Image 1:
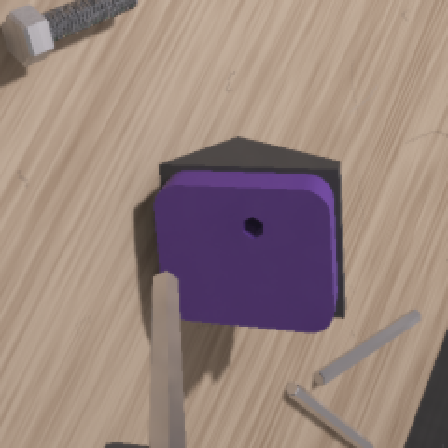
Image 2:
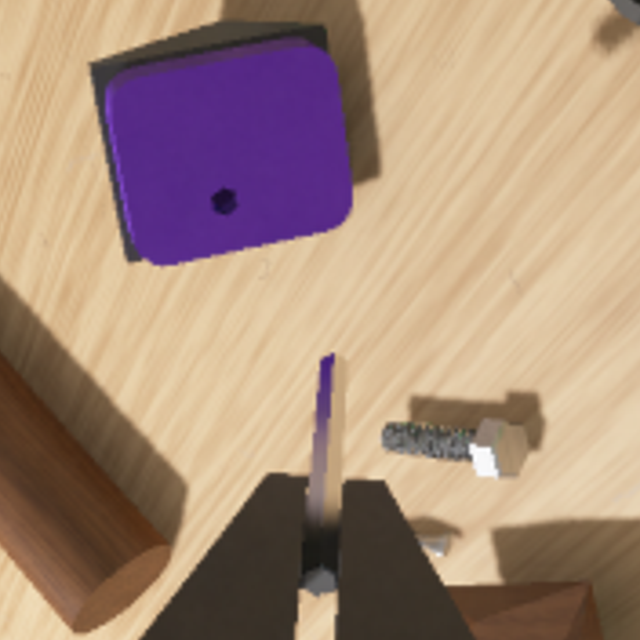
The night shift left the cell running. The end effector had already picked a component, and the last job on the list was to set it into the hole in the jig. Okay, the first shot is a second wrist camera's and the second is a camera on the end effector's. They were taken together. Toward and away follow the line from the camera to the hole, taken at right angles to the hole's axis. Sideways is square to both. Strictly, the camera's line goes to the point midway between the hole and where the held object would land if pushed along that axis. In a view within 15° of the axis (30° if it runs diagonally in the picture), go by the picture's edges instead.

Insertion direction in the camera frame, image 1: [0.32, -0.21, 0.92]

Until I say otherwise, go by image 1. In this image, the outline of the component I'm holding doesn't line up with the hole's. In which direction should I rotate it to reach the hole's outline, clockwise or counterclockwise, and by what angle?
Counterclockwise, 11°.

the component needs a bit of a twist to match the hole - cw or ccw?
ccw
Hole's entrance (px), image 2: [225, 201]
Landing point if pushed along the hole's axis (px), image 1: [228, 177]

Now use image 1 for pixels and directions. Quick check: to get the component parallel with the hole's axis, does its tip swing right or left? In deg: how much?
Right, 15°

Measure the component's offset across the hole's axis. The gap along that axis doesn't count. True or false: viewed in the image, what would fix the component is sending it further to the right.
True

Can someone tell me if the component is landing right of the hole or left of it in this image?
It's landing left of it.
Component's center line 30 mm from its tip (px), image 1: [166, 414]

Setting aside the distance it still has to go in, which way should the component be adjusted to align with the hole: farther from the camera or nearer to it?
Farther

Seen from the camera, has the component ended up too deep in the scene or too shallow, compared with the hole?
Too shallow
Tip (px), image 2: [333, 365]
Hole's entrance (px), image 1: [253, 227]
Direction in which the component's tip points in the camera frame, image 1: [0.03, -0.18, 0.98]
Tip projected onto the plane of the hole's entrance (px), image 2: [261, 258]
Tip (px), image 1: [165, 283]
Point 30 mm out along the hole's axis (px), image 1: [221, 302]
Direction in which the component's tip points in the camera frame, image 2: [0.02, -0.43, 0.90]
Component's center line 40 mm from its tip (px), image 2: [322, 536]

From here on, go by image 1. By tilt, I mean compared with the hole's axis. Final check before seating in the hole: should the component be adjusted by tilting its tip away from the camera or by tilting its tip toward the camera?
It should be adjusted by tilting its tip 9° toward the camera.

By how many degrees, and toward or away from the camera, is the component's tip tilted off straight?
9 degrees, away from the camera.
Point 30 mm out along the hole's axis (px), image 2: [265, 261]
